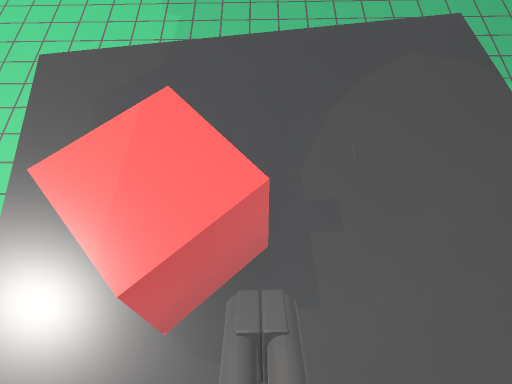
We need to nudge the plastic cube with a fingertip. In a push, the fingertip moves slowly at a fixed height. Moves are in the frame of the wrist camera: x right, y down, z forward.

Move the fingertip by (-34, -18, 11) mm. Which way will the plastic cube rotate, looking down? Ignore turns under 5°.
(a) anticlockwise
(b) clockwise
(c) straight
b
